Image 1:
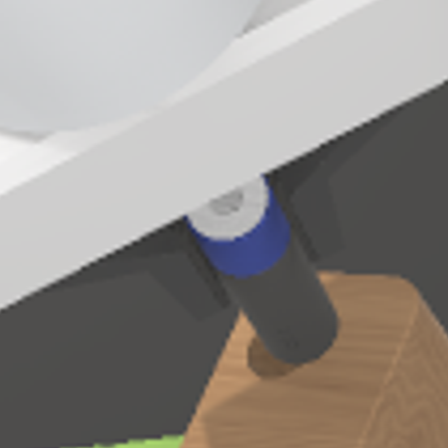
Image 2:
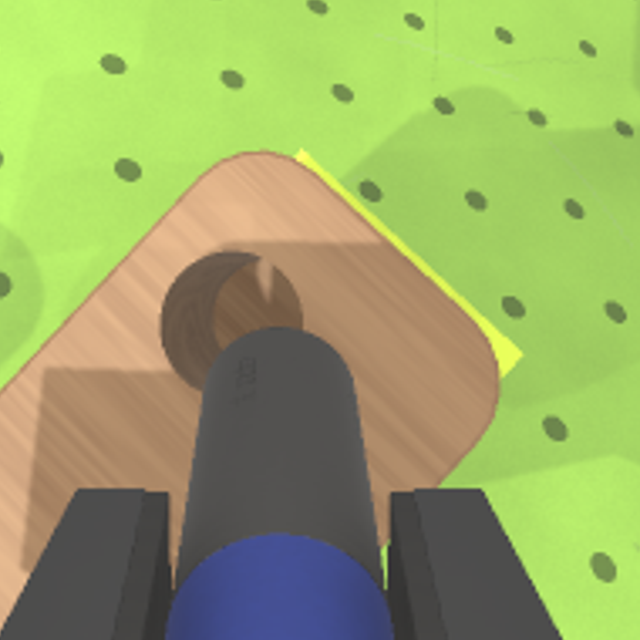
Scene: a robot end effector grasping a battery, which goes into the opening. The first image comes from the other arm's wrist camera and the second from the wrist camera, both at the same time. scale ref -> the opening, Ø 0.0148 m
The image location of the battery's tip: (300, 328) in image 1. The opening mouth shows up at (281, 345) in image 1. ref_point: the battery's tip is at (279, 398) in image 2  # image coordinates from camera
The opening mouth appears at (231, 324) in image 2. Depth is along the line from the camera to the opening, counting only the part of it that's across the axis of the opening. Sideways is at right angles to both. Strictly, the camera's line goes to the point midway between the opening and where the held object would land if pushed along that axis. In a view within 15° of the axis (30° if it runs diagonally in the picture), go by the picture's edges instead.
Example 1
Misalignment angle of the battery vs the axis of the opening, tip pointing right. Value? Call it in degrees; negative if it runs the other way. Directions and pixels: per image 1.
-4
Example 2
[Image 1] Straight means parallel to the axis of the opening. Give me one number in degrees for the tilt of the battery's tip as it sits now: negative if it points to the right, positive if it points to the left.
+4°
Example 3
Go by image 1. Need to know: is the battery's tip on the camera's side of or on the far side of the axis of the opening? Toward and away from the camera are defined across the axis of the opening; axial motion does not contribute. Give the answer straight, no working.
camera's side
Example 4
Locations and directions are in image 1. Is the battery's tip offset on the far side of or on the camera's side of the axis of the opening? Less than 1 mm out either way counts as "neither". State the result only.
camera's side
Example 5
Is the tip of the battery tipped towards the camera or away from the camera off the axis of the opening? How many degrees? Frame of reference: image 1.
19° away
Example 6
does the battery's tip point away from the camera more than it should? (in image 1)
yes
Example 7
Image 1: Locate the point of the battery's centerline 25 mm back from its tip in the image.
(266, 269)
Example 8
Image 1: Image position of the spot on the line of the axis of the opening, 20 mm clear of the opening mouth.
(230, 282)
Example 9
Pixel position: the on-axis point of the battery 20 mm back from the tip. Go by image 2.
(279, 501)
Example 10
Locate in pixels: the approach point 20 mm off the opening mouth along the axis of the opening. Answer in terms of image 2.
(192, 330)
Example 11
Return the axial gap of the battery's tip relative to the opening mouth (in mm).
7.5
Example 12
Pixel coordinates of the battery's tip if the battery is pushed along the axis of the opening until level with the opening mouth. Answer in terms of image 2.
(288, 391)
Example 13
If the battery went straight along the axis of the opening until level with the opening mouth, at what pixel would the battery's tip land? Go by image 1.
(318, 352)
